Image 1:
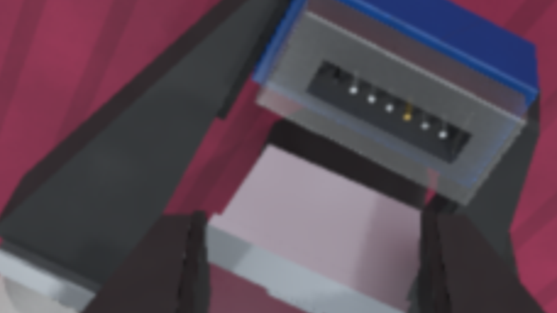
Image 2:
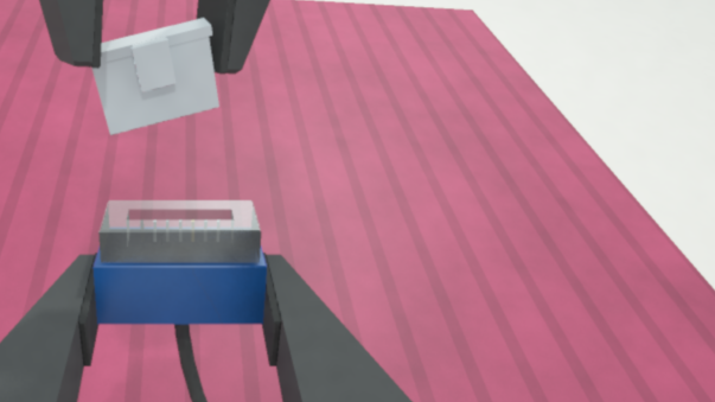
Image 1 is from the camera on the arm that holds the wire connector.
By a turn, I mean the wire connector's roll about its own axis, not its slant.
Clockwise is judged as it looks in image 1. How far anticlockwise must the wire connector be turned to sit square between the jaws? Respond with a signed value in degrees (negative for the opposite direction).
+14
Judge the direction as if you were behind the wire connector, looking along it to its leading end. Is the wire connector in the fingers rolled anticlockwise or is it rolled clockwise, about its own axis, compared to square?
Clockwise
